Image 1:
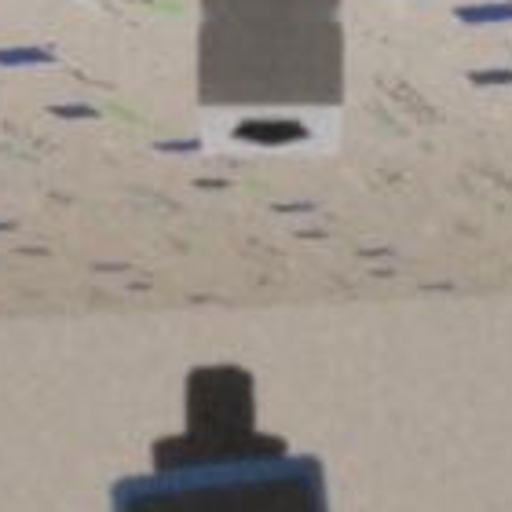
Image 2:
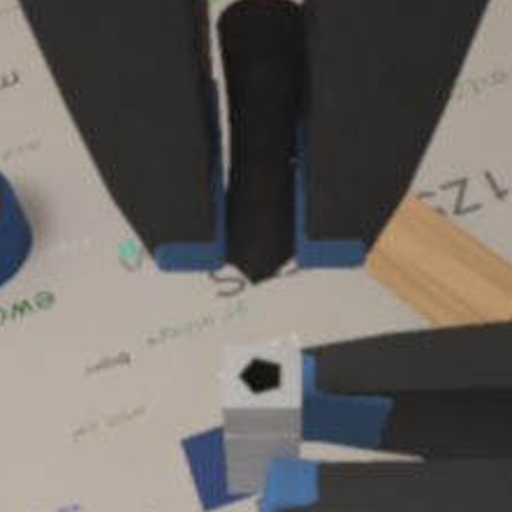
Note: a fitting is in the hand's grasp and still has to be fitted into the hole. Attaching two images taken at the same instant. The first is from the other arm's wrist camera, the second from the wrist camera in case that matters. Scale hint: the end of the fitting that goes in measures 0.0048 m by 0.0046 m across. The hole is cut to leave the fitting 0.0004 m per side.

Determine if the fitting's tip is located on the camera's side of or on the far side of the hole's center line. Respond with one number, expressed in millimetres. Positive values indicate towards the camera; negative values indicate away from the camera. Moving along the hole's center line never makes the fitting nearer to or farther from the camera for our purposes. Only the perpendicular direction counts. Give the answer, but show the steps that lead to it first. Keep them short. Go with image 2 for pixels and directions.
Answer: Image 2: tip at (257, 269), hole at (261, 375)
Image 1: tip at (217, 372), hole at (270, 131)
Let g be the gap along the axis, d the offset away from image 2's camera, and s the offset to the right in image 2
s ≈ -0.3 mm
In image 2 it looks 12.7 mm out along the axis: 0.57 g + 0.82 d = 12.7
In image 1 it looks 16.2 mm out along the axis: 0.94 g + 0.01 d - 0.35 s = 16.2
Solving: g = 17.1 mm, d = 3.6 mm
=> -3.6
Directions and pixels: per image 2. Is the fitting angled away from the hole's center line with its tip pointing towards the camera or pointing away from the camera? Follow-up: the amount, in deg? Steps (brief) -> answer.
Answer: If it were straight, the fitting would be seen about 40° from end-on
It's seen about 38° from end-on
Its tail end leans 40 - 38 = 2° towards the camera, so its tip points away from the camera
=> away, 2 degrees
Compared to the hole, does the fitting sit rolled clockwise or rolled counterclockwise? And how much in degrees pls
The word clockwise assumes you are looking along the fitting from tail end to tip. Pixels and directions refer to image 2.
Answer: counterclockwise, 5 degrees
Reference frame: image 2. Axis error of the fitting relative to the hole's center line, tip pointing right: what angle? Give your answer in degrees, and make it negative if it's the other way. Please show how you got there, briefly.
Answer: Tip at (257, 269)
30 mm back along its center line: (263, 81)
If it were straight, that would be at (252, 75)
The difference has a component of 10.8 px right
At about 10.08 px/mm, that's 10.8 / 10.08 = 1.1 mm
Its tail end leans asin(1.1 / 30) = 2° that way, so its tip points left
=> -2
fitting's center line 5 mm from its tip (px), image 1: (219, 445)
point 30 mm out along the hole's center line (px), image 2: (258, 219)
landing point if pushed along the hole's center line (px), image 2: (259, 353)
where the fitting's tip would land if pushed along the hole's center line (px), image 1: (219, 133)
